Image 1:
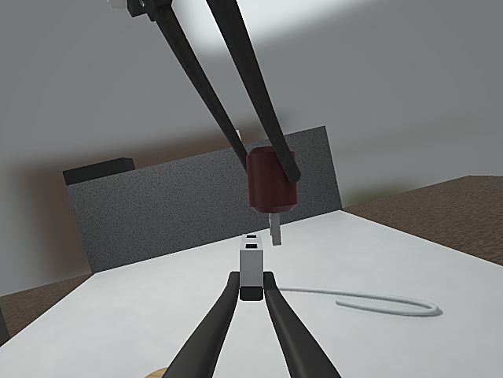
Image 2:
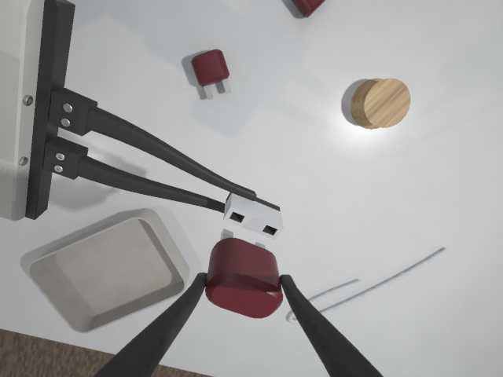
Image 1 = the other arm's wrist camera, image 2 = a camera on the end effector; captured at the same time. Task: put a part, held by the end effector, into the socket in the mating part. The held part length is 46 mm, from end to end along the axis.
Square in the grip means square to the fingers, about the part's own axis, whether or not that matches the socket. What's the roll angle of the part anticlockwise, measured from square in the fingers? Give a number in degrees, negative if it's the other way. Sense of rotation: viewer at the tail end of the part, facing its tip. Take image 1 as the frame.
-26

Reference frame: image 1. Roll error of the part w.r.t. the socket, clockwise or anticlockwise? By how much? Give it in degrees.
clockwise, 2 degrees

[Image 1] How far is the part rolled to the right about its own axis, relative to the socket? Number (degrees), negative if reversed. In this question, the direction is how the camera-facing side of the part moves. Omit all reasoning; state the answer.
-2
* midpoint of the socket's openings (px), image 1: (251, 240)
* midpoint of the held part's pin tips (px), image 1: (275, 239)
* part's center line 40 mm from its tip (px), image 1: (269, 161)
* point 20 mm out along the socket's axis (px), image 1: (251, 202)
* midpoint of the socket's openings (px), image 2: (253, 224)
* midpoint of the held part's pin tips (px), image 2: (243, 238)
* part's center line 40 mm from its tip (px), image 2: (244, 290)
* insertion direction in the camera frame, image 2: [-0.01, -0.50, 0.87]
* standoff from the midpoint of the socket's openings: 1.1 mm
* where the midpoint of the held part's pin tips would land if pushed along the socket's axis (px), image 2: (243, 237)
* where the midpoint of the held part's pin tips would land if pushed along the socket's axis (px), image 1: (275, 241)

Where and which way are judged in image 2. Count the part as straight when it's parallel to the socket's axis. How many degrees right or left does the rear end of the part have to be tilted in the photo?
2° left.

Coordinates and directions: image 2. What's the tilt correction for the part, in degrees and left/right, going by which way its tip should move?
2° right

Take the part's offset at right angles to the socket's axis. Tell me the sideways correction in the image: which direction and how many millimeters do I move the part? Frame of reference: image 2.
Right, 6.2 mm

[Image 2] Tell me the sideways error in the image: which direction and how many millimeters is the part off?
Left, 6.2 mm
